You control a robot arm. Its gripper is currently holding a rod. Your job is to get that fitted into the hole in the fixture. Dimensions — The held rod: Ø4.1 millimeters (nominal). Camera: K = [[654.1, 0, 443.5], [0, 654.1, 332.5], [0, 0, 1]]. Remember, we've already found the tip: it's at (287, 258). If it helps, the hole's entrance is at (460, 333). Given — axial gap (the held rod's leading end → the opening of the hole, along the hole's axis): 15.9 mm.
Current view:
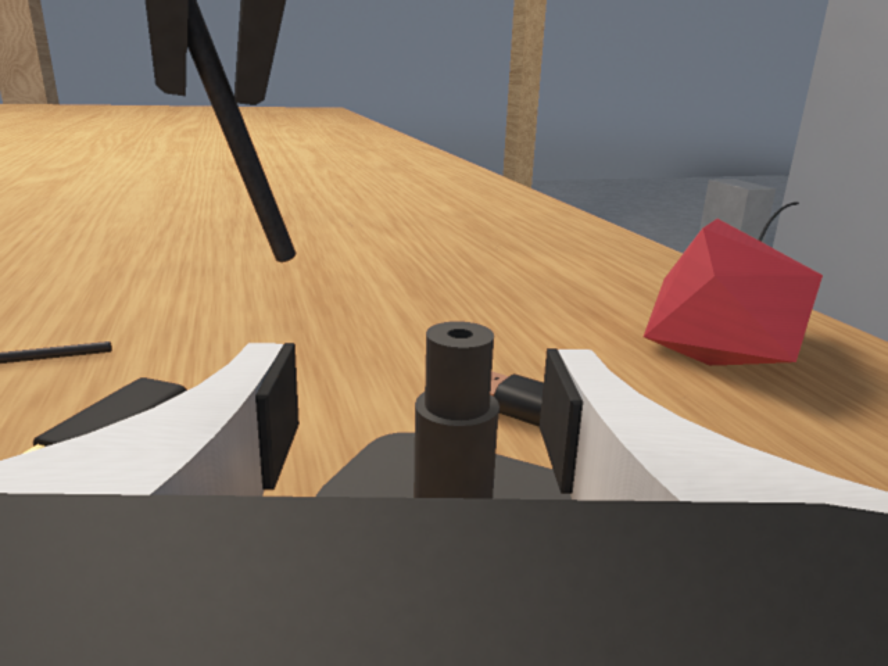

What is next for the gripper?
Swing the rod's top 17° to the right and 6° further from the camera, pivoting on its tip. Shift the rod 33 mm to the right and 1 mm further from the camera. Then push it straight in.

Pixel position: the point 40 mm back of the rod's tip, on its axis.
(194, 30)

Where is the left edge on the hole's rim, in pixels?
(447, 333)

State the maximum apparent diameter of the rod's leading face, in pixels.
17 px

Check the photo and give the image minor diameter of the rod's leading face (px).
5 px

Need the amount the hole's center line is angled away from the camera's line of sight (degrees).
68°

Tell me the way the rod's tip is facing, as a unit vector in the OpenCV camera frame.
[0.25, 0.84, 0.48]

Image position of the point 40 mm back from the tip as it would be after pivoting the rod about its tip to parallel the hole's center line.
(272, 21)

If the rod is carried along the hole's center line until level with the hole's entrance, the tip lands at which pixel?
(291, 337)

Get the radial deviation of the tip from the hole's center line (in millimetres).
33 mm
